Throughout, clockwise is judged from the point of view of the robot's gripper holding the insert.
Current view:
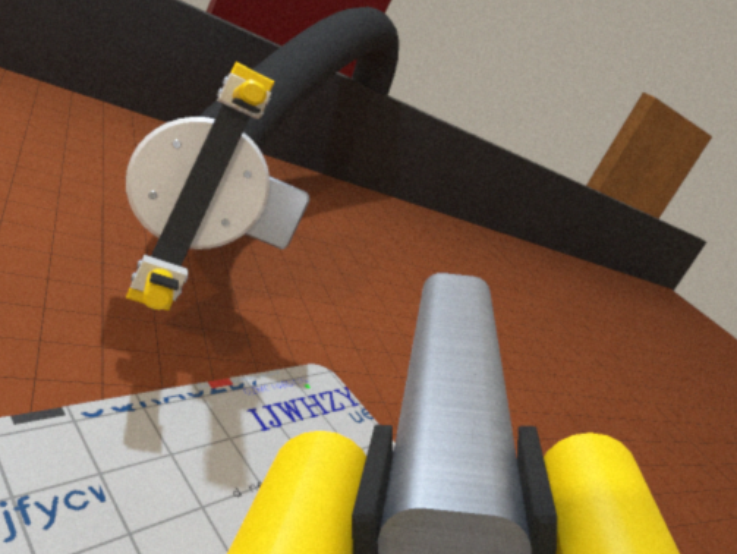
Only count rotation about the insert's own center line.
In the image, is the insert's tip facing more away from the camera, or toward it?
away
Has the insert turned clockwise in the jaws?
yes
